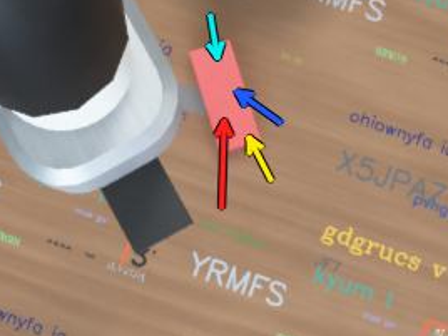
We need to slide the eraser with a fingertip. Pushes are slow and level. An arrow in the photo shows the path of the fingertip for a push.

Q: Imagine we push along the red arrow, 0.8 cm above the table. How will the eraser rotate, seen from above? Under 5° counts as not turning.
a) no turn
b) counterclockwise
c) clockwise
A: a
